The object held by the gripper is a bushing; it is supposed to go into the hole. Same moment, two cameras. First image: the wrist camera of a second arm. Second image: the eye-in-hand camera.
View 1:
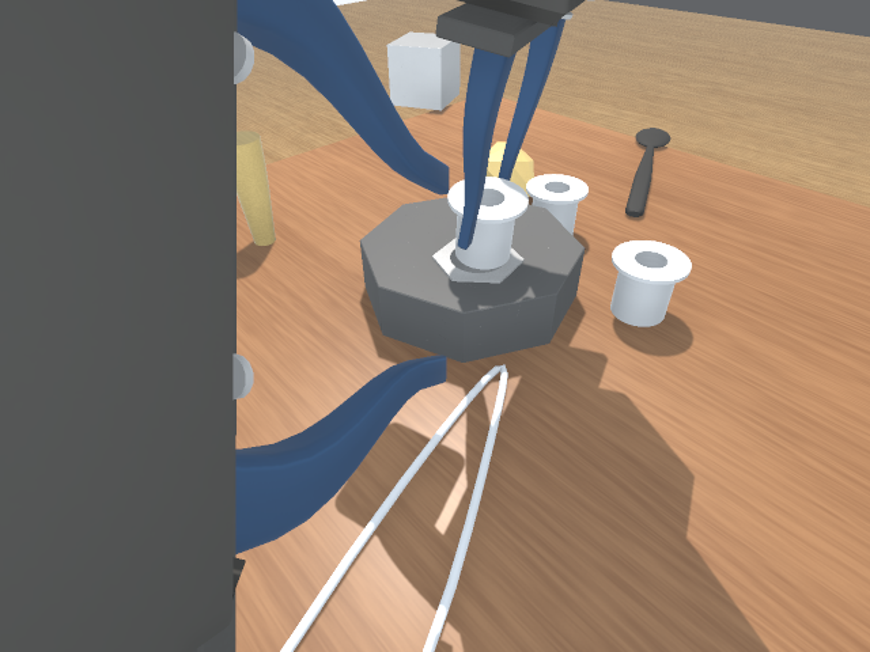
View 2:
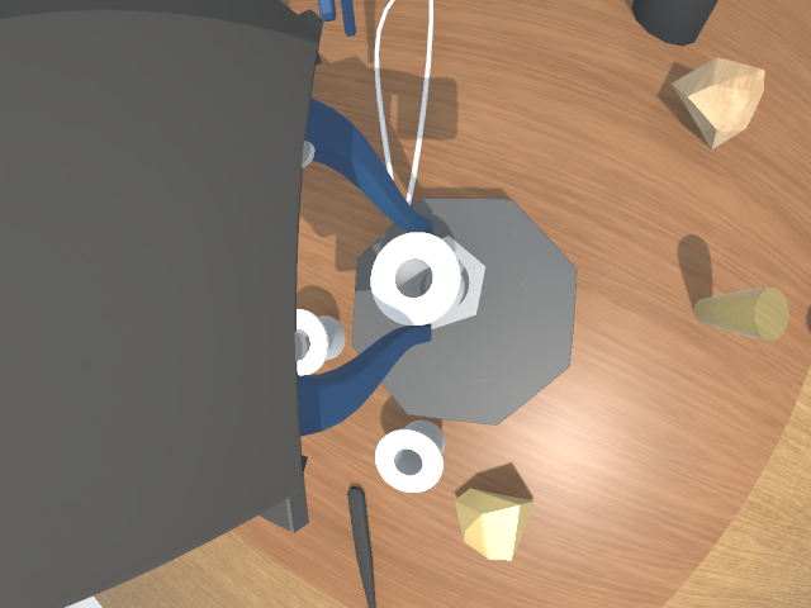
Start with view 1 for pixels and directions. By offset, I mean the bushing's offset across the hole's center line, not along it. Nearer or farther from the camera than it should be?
farther
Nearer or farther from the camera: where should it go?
nearer
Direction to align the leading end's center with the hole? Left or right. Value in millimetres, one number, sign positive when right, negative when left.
-2.3
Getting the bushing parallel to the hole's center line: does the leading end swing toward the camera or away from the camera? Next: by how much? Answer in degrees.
toward, 5°
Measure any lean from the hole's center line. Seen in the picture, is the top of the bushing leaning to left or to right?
right
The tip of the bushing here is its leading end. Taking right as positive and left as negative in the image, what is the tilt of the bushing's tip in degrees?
-2°
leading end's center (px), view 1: (482, 252)
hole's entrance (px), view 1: (477, 257)
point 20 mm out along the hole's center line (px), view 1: (479, 221)
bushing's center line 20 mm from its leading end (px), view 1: (485, 218)
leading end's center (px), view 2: (435, 287)
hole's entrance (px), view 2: (440, 282)
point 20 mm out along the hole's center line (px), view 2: (430, 280)
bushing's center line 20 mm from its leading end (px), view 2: (422, 281)
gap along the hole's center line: 2.1 mm
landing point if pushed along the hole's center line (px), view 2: (436, 287)
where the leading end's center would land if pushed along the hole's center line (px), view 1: (482, 255)
